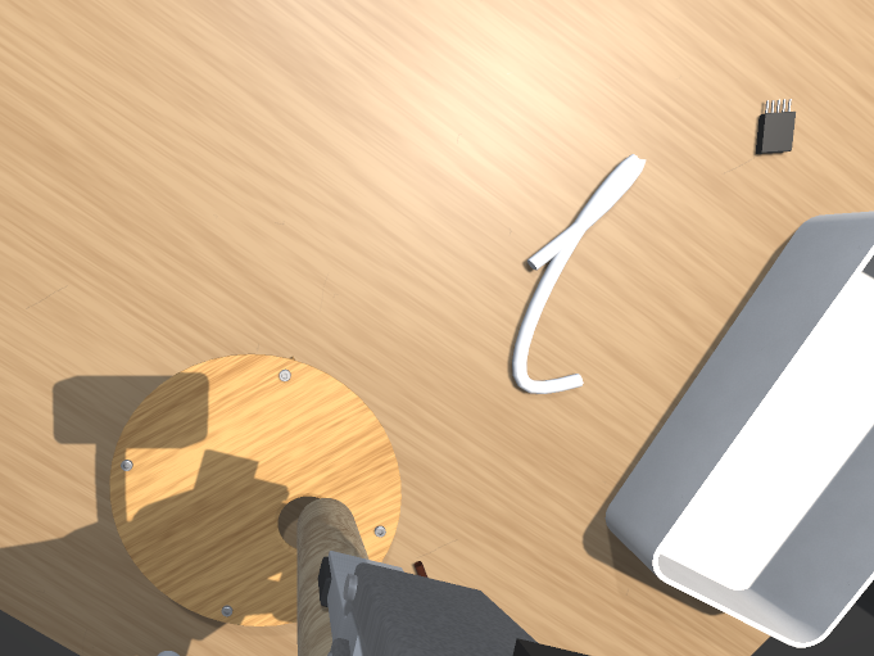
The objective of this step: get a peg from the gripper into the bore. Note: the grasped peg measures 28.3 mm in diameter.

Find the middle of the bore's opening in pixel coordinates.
(308, 525)

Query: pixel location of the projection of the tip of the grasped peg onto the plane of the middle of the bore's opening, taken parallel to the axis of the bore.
(326, 523)

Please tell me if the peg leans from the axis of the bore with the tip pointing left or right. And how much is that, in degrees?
Left, 3 deg

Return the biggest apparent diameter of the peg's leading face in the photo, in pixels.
59 px

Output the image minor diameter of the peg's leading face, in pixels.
58 px

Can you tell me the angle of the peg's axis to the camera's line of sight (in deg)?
19 deg

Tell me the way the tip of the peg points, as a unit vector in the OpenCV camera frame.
[-0.04, 0.03, 1.00]

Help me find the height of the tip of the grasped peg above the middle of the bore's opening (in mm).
3.3 mm

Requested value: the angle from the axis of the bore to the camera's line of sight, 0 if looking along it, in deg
30 deg

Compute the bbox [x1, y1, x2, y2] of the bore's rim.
[277, 497, 338, 552]

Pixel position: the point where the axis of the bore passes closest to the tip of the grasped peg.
(307, 529)

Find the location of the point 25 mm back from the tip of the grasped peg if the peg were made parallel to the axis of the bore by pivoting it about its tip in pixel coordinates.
(326, 558)

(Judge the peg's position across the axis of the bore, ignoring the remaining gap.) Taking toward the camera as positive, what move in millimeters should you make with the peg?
-1.1 mm

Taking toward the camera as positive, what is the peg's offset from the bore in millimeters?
1.1 mm

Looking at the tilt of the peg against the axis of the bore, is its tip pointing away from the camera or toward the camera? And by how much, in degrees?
Away, 12 deg

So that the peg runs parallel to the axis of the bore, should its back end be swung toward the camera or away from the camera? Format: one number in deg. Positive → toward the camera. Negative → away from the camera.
-12

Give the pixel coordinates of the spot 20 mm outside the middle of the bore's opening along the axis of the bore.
(306, 549)

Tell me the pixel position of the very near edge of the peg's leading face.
(326, 497)

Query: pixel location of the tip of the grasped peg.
(326, 527)

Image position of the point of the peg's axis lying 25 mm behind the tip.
(329, 546)
